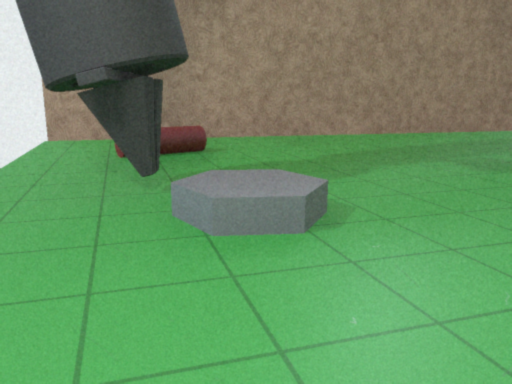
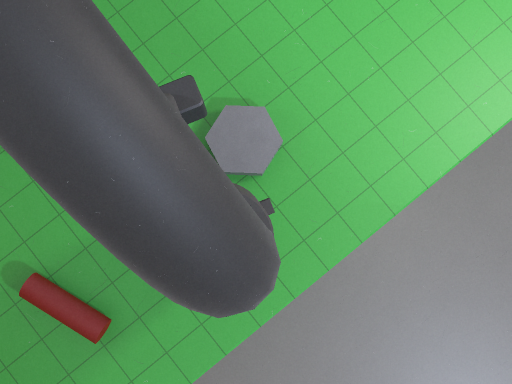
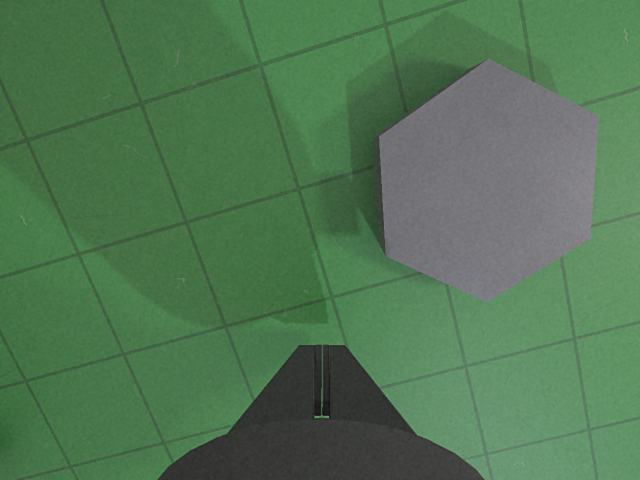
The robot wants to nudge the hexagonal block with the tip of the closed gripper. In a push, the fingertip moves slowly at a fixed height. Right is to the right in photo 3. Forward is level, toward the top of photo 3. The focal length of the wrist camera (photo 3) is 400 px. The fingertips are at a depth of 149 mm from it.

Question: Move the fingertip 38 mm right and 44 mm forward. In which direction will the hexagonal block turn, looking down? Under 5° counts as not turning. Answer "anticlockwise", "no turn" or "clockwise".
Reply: no turn

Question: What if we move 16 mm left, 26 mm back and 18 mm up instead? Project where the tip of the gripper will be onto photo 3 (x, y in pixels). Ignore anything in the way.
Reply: [276, 445]
